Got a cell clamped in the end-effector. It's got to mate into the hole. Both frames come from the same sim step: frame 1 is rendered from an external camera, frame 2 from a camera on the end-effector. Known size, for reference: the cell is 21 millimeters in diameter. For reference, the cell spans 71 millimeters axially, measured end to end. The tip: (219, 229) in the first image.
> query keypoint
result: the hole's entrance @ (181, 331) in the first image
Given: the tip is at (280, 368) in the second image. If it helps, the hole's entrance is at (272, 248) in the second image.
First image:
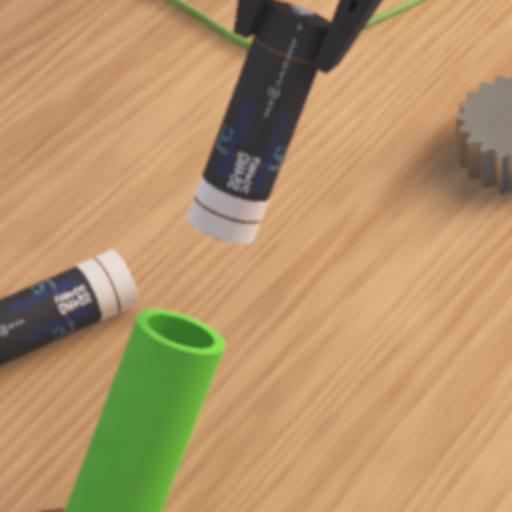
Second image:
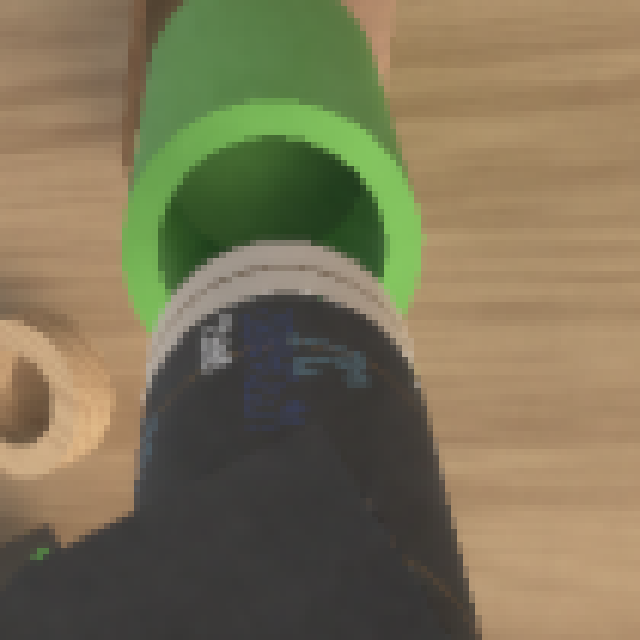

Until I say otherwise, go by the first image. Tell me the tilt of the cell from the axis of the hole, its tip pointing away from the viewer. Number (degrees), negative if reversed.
0
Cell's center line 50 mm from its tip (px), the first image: (277, 76)
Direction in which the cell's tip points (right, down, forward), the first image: [-0.38, 0.89, 0.27]
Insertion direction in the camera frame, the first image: [-0.38, 0.88, 0.27]
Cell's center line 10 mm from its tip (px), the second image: (283, 411)
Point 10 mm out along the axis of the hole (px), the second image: (274, 279)
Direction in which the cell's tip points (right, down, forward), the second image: [-0.07, -0.21, 0.97]
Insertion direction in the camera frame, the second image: [-0.07, -0.21, 0.97]
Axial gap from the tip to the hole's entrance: 34.7 mm
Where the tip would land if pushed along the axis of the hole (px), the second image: (273, 247)
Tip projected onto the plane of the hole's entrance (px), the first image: (181, 331)
